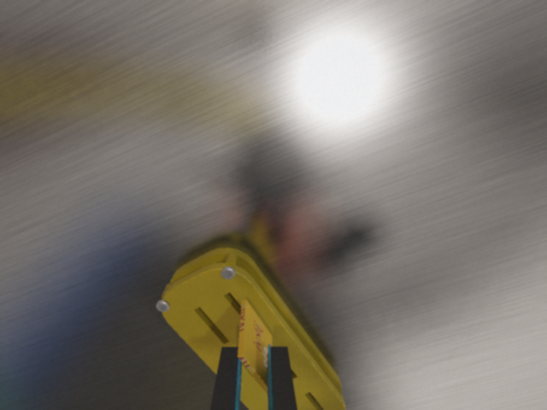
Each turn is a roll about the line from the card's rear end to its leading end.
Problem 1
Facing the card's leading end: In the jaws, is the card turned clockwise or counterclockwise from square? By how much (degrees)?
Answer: clockwise, 30 deg
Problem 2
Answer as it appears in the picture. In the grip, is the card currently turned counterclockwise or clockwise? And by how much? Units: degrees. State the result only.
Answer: counterclockwise, 30 deg
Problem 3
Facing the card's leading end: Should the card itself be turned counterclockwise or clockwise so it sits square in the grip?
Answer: counterclockwise
